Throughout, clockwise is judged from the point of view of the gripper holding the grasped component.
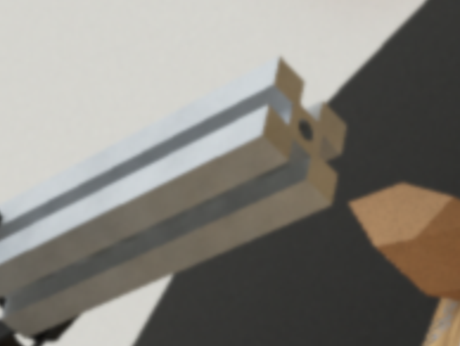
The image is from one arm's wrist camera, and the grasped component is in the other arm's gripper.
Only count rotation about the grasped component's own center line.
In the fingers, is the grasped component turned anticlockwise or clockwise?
clockwise
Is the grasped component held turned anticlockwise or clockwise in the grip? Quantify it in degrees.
clockwise, 11.4°
